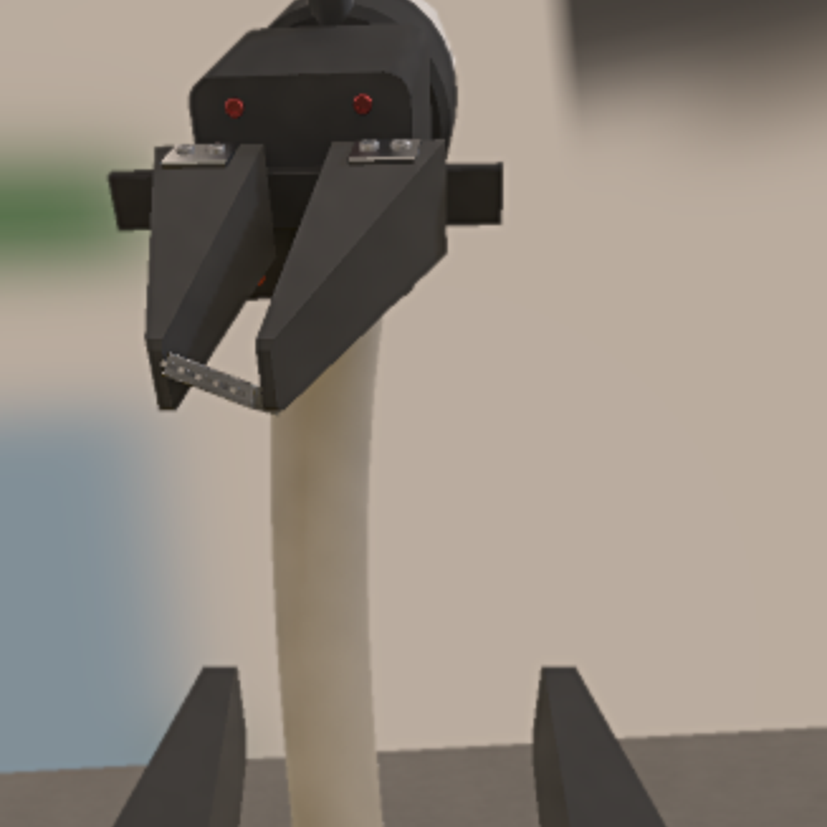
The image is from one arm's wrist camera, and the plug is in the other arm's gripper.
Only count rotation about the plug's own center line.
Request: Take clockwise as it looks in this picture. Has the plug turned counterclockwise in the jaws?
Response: No

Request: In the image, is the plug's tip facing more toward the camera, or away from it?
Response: Toward

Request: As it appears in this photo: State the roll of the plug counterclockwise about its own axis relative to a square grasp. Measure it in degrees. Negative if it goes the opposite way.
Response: -20

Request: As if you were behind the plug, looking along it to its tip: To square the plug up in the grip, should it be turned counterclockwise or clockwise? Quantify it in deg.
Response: 20° clockwise

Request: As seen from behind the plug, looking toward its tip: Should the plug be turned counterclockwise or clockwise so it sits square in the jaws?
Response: Clockwise
